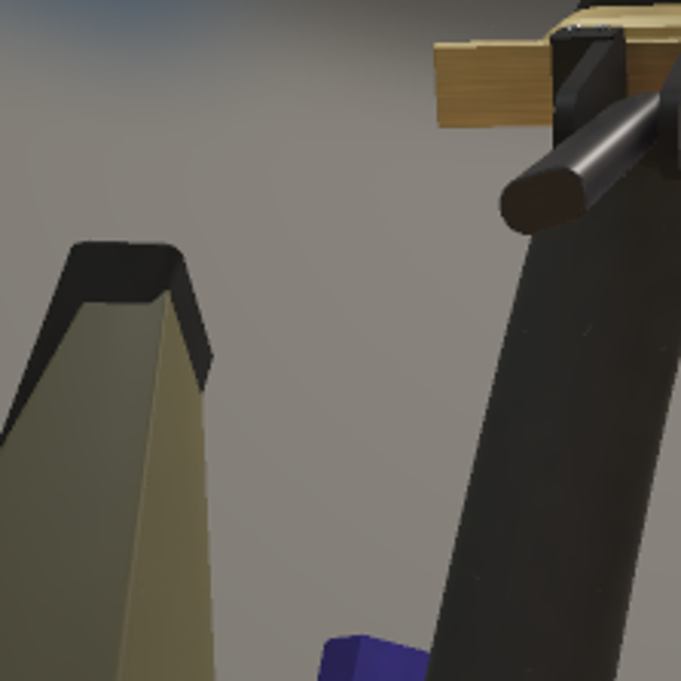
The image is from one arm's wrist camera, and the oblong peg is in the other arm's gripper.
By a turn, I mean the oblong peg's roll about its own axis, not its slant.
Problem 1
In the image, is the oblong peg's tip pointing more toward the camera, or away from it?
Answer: toward

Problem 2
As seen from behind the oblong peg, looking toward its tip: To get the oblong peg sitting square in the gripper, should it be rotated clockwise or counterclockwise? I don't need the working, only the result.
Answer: counterclockwise
